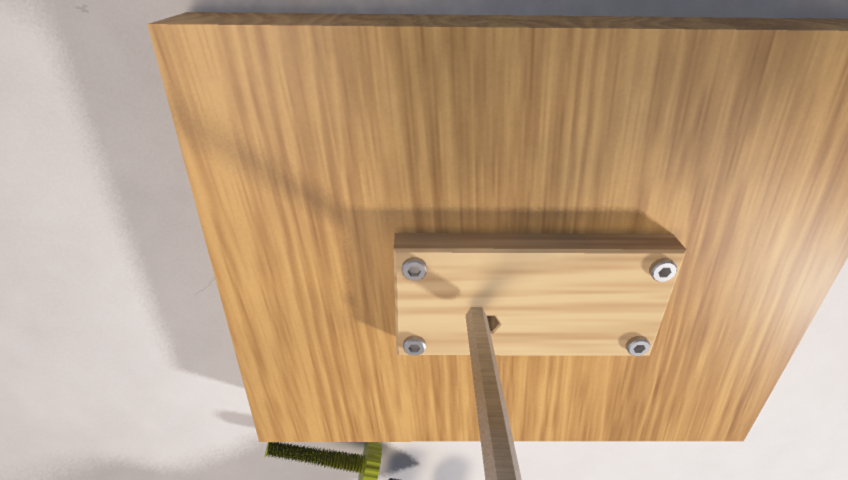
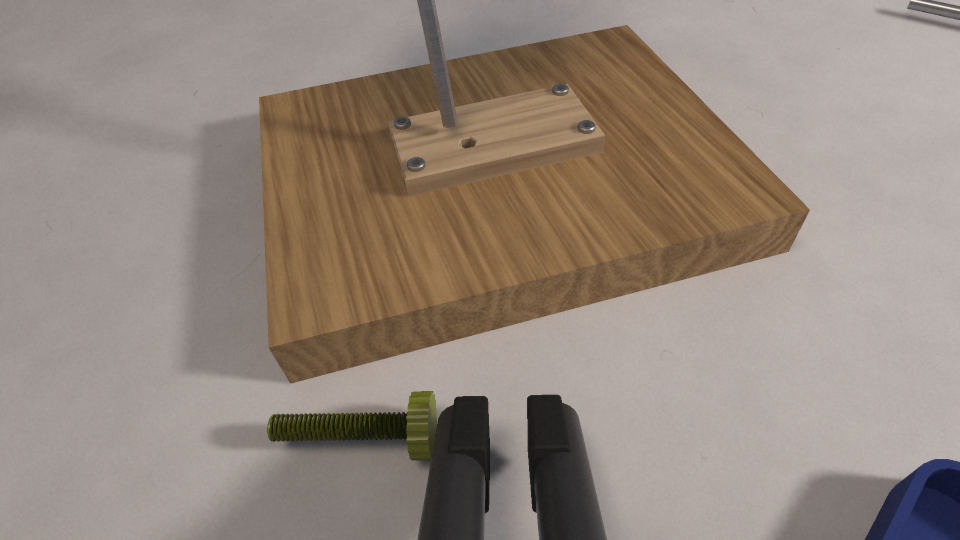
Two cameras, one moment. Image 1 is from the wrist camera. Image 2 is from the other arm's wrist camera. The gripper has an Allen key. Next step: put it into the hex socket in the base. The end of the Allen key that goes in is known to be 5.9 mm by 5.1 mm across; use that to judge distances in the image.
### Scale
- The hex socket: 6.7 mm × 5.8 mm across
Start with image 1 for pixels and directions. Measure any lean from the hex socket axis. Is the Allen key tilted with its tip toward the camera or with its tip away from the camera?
It's tilted 14.2° with its tip away from the camera.
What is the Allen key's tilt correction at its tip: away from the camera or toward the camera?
The tip needs 14.2° toward the camera.
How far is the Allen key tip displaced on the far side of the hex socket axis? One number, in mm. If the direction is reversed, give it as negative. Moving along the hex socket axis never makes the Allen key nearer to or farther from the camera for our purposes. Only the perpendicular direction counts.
-8
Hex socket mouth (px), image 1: (488, 324)
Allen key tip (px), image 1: (475, 314)
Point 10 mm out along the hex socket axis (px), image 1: (492, 349)
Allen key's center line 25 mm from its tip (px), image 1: (484, 364)
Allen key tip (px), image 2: (450, 125)
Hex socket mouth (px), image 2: (467, 142)
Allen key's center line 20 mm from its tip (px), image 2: (440, 73)
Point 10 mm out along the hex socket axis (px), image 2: (465, 119)
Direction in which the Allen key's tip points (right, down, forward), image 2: [0.16, 0.80, 0.58]
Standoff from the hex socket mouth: 4 mm
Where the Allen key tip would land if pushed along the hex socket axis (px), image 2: (451, 134)
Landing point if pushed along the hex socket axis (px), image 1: (474, 305)
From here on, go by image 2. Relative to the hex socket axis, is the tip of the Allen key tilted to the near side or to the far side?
Near side
